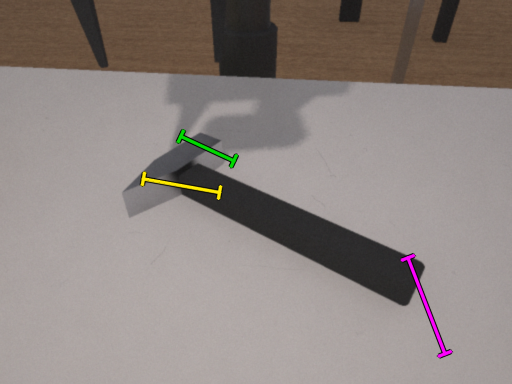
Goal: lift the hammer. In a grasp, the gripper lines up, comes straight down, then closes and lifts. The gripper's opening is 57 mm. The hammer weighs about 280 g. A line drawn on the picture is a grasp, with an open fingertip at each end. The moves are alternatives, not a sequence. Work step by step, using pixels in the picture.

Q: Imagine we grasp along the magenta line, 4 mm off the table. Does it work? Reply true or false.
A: Open fingertips: (444, 353) and (407, 257)
Way in: clear.
The fingers overlap it by 12 mm from their tips.
They only catch its edge, so the first finger pushes it aside.
Answer: false

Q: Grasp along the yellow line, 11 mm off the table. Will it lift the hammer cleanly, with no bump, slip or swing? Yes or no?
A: Open fingertips: (143, 178) and (219, 192)
Way in: a finger hits the hammer at (219, 185).
Answer: No
